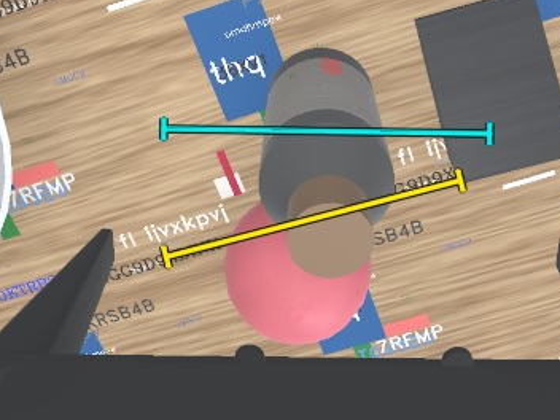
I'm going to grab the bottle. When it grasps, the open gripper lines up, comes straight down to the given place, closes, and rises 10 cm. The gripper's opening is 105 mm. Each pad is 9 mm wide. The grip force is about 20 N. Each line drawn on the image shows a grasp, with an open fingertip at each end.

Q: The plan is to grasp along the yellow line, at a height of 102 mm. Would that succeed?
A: Yes.
